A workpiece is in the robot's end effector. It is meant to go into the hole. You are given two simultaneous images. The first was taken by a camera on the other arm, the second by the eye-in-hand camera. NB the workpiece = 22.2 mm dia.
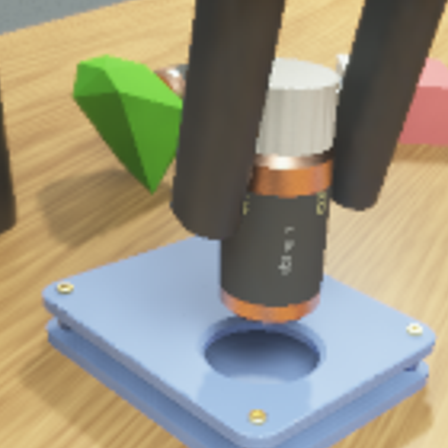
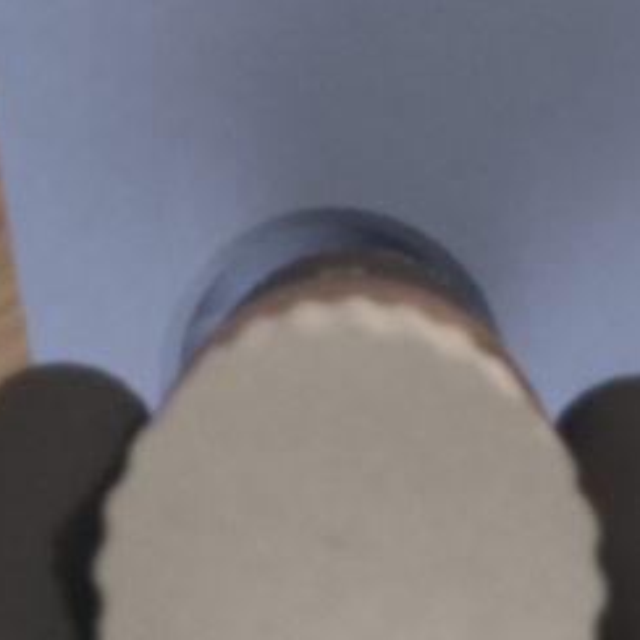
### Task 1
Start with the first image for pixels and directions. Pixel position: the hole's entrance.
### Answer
(262, 346)
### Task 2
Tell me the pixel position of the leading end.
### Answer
(269, 303)
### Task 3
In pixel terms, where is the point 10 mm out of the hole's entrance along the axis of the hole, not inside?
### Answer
(264, 308)
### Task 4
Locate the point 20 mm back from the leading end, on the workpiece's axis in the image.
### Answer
(274, 218)
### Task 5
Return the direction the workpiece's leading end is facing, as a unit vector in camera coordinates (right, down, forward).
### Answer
[-0.09, 0.80, 0.59]
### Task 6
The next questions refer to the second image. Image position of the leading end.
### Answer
(353, 392)
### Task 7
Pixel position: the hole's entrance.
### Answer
(332, 383)
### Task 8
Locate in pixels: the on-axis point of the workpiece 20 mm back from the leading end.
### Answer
(352, 445)
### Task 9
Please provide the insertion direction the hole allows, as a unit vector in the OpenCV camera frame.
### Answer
[0.04, 0.11, 0.99]
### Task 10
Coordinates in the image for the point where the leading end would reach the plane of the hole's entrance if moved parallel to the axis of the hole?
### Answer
(353, 372)
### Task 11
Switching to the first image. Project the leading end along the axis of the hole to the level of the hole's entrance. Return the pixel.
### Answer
(266, 343)
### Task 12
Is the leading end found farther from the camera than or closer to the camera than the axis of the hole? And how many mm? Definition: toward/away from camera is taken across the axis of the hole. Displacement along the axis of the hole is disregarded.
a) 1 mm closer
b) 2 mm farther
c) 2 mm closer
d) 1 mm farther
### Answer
b
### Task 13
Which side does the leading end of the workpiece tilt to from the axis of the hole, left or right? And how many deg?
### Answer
0°
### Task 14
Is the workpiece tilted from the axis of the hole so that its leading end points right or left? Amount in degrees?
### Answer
0°
